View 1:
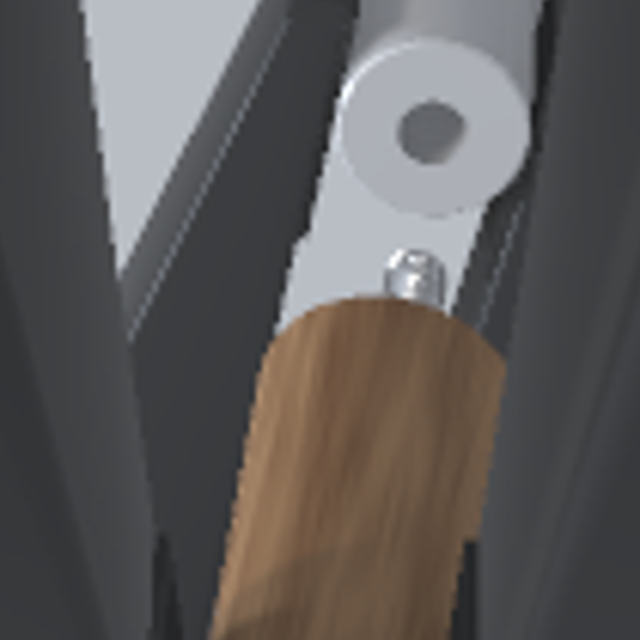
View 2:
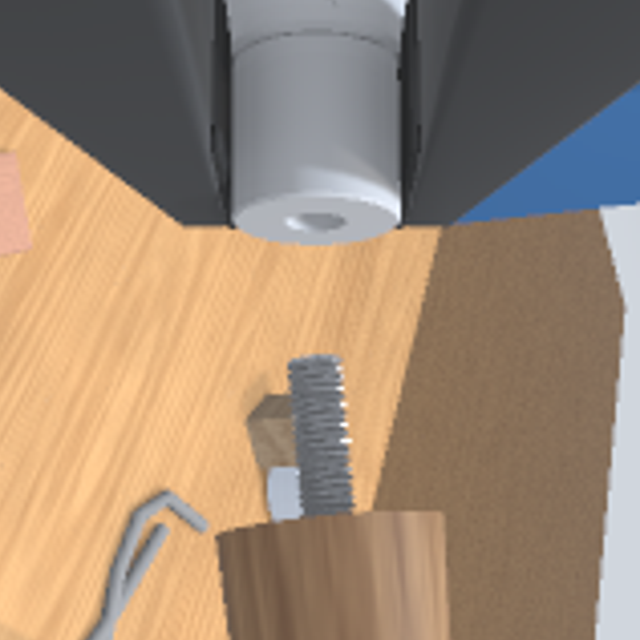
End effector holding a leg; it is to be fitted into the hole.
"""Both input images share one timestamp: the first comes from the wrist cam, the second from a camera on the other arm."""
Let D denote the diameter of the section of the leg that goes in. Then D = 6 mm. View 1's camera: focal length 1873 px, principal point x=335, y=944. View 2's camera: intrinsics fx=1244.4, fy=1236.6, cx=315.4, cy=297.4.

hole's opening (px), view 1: x=432, y=134
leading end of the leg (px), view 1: x=417, y=275
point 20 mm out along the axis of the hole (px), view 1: x=421, y=269
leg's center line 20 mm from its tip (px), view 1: x=384, y=425
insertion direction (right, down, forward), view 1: [0.08, -0.84, 0.53]
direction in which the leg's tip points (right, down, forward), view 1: [0.17, -0.84, 0.52]
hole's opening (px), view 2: x=316, y=222
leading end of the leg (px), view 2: x=313, y=360
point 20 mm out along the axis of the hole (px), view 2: x=317, y=400
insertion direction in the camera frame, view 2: [0.00, -0.97, 0.24]
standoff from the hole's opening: 16.4 mm
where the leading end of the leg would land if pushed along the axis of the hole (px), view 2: x=313, y=212
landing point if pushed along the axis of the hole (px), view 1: x=427, y=165
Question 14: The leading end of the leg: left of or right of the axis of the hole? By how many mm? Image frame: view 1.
0.3 mm left
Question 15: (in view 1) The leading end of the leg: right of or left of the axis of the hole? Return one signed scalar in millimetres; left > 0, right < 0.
0.3
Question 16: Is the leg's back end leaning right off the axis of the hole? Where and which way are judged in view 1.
no
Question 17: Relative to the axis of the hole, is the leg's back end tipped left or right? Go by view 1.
left
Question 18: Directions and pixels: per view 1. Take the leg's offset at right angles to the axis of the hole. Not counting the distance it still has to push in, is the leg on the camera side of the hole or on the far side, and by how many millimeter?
On the far side, 3.5 mm.
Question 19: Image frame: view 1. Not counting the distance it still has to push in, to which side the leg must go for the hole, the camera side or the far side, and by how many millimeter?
To the camera side, 3.5 mm.
